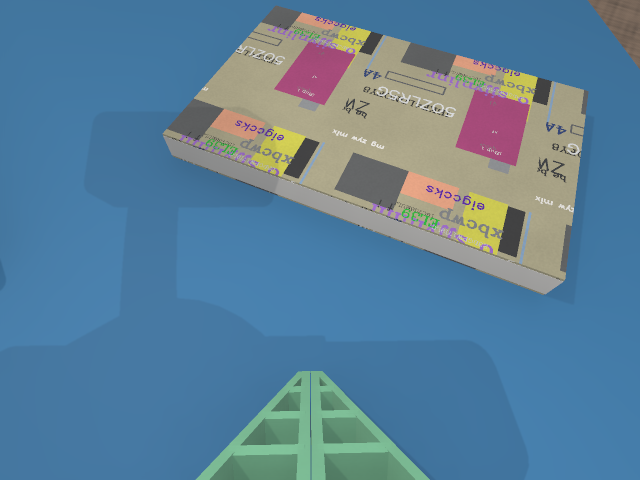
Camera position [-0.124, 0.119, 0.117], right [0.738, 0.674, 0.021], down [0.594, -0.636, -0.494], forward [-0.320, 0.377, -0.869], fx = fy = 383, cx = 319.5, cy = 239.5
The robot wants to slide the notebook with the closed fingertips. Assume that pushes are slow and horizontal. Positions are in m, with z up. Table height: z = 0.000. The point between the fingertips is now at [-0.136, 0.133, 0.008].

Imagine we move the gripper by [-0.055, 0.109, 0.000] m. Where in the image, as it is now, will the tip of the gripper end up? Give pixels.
[390, 90]

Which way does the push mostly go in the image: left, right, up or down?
up

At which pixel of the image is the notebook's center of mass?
[384, 123]

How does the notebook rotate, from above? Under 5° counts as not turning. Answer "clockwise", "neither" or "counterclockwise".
neither

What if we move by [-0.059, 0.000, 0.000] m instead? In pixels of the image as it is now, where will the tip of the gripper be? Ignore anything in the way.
[177, 250]
